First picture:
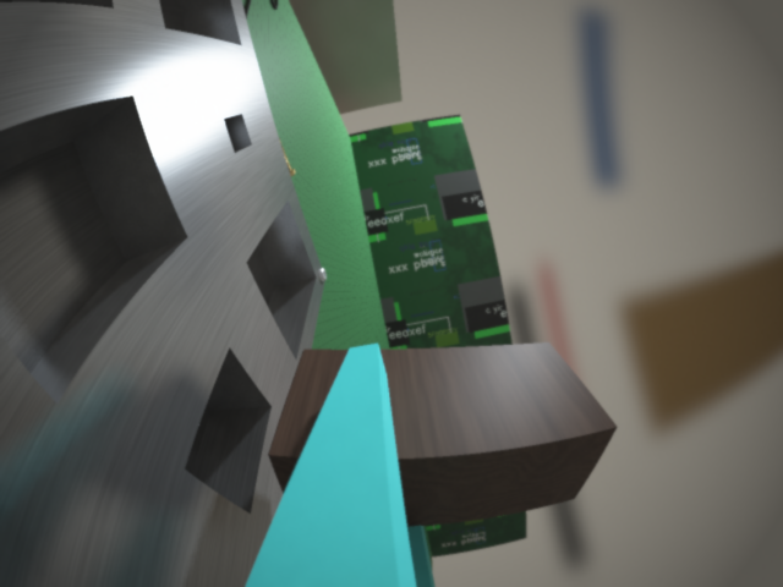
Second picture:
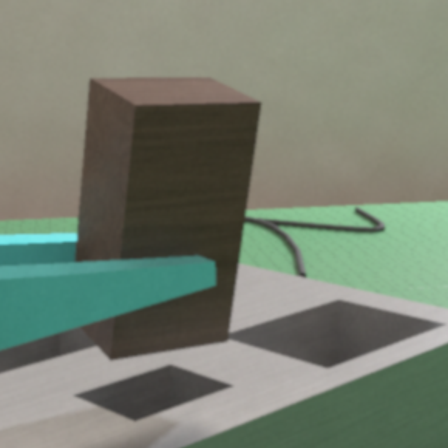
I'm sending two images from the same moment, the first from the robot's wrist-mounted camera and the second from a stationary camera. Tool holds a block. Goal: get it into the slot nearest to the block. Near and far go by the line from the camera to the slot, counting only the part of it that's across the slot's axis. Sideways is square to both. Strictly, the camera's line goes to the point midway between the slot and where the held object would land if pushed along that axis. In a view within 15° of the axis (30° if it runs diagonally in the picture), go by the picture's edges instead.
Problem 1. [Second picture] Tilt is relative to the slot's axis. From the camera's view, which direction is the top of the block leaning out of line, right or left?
Right
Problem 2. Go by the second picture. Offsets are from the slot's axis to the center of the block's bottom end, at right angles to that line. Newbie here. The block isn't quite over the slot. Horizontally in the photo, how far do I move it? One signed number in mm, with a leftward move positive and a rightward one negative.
-1 mm
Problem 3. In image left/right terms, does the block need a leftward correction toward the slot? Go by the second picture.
No
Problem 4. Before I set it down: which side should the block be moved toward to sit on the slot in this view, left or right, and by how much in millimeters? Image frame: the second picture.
Right, 1 millimeter
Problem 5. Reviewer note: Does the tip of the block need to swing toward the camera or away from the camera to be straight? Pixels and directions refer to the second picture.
The tip needs to swing 10° toward the camera.
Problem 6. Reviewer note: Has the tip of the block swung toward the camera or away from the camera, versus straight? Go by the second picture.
The tip has swung 10° away from the camera.
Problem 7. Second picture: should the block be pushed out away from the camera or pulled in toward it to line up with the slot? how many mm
pushed out away from the camera, 1 mm
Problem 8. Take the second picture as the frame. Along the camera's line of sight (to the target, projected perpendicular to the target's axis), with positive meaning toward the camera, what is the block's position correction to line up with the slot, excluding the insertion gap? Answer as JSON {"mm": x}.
{"mm": -1}
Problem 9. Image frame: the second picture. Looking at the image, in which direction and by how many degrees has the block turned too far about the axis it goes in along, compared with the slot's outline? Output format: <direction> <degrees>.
clockwise 13
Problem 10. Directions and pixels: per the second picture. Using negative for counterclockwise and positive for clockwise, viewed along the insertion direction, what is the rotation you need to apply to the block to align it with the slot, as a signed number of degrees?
-13°
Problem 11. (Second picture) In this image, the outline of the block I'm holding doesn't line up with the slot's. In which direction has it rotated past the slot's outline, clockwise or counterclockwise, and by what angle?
Clockwise, 13°.
